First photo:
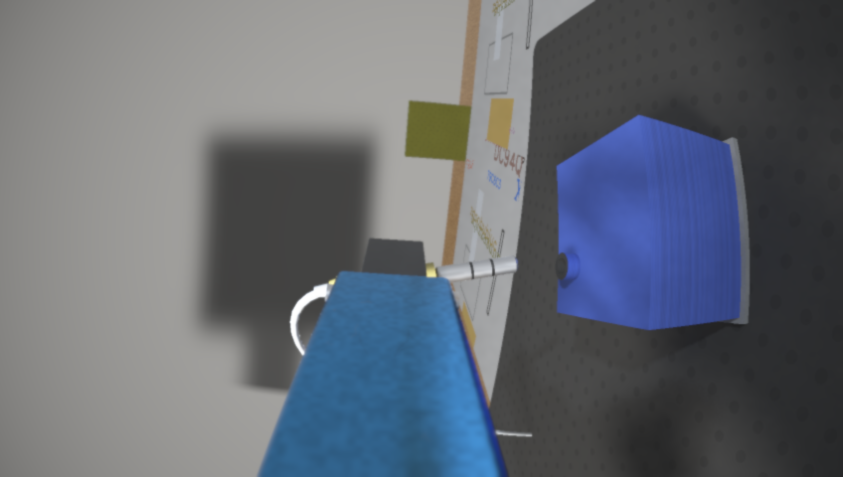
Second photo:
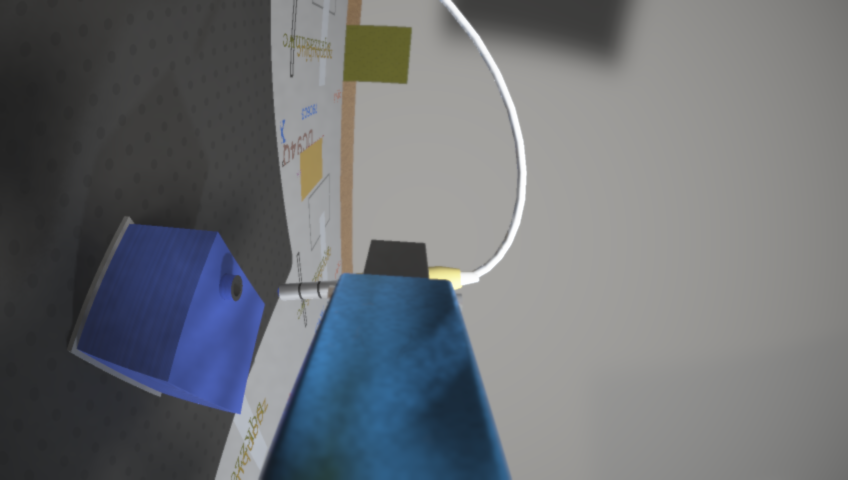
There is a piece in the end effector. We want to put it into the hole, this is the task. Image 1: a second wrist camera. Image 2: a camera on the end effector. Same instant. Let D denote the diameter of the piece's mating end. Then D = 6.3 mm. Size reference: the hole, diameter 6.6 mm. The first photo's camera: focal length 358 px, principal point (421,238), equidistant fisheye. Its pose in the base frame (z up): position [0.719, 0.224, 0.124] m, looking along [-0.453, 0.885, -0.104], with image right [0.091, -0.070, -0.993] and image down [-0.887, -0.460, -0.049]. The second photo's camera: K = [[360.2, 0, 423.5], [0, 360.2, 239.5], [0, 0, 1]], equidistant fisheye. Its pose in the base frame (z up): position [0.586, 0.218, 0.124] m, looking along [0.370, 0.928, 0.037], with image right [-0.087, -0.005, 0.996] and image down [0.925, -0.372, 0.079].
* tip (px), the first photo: (516,263)
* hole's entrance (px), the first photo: (561,266)
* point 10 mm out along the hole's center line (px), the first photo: (538,265)
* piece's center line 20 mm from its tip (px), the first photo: (462,271)
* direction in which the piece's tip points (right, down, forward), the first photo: [0.99, -0.14, 0.03]
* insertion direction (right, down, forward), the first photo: [0.99, 0.05, 0.10]
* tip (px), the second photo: (280,292)
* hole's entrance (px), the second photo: (236,288)
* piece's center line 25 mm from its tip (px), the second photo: (341,288)
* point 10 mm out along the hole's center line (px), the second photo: (259,291)
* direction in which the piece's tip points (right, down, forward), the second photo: [-0.99, 0.10, 0.06]
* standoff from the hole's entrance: 18.5 mm
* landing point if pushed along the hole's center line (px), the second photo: (238,286)
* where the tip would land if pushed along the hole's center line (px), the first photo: (560,264)
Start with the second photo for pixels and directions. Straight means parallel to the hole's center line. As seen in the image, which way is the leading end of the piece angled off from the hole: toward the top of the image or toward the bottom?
bottom
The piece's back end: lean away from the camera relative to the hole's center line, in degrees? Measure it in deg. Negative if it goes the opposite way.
-7
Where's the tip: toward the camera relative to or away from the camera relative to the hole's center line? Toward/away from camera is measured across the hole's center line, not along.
away
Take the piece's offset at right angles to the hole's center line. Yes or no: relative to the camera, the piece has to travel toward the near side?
Yes
